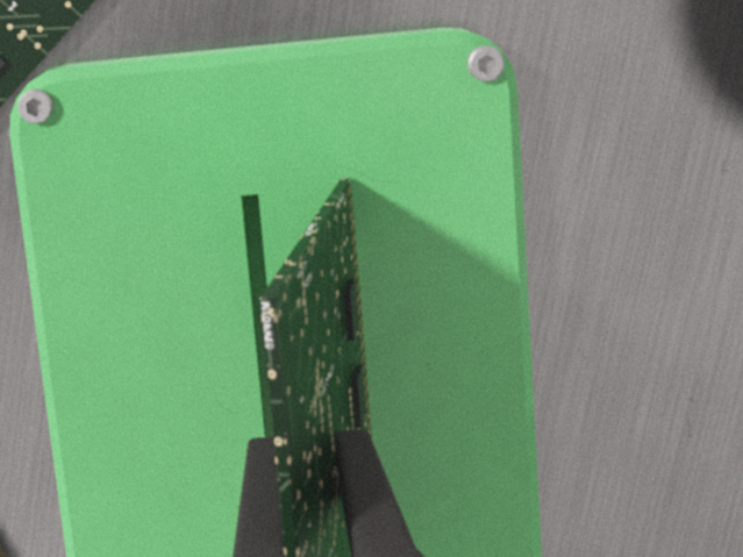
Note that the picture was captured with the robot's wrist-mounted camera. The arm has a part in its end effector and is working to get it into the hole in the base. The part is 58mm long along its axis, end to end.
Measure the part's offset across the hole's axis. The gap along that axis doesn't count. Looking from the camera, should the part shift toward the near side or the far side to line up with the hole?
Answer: Far side
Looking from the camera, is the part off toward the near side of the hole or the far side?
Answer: Near side
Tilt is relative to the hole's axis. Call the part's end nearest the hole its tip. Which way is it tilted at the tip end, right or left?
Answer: right
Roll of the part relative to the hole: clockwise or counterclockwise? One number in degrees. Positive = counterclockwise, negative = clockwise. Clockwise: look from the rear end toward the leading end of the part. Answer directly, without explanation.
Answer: 0
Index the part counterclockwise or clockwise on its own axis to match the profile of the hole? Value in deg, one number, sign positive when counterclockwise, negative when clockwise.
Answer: 0
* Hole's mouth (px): (268, 391)
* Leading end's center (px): (362, 374)
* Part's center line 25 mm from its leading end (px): (339, 445)
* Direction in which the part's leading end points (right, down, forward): [0.28, -0.16, 0.95]
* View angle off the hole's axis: 25 degrees
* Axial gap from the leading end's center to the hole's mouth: 1.1 mm
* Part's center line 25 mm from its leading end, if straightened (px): (382, 449)
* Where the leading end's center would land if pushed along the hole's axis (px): (361, 372)
